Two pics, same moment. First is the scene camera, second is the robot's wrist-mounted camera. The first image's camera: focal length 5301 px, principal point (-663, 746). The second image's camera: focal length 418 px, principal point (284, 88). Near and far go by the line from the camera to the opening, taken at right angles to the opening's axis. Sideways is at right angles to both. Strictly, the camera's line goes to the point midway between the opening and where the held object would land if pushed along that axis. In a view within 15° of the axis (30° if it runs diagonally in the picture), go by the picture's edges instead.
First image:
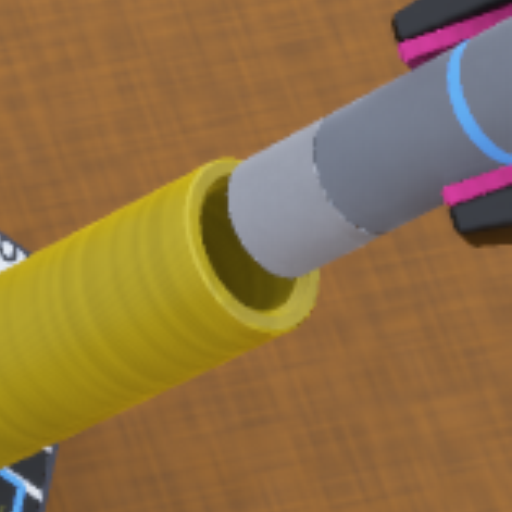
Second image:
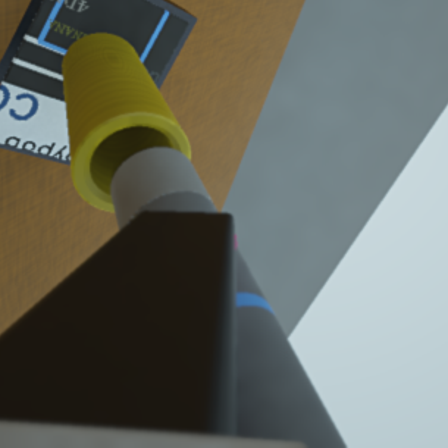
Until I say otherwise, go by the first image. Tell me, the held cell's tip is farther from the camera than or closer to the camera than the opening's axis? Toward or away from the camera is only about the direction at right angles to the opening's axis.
Closer
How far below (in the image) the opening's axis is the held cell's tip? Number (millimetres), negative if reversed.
-1.7
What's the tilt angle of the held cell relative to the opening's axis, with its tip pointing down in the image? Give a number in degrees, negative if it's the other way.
1
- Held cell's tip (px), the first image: (271, 219)
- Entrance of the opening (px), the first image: (254, 244)
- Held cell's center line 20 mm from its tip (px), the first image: (404, 149)
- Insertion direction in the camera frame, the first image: [-0.58, 0.29, 0.76]
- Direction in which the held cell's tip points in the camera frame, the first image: [-0.58, 0.30, 0.76]
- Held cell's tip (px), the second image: (153, 182)
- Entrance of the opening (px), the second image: (135, 165)
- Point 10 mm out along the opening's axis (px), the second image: (145, 196)
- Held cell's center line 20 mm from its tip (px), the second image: (184, 262)
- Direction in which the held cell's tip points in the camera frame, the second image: [-0.46, -0.37, 0.81]
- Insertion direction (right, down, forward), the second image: [-0.46, -0.36, 0.81]
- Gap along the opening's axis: 5.1 mm
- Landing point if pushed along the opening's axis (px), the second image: (148, 167)
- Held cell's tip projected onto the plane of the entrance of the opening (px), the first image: (239, 235)
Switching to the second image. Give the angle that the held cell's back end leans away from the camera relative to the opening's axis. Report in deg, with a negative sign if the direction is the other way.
1
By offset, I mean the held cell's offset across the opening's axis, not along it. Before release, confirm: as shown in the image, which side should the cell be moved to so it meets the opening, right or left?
Left
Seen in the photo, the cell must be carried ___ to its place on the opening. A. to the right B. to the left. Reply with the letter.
B
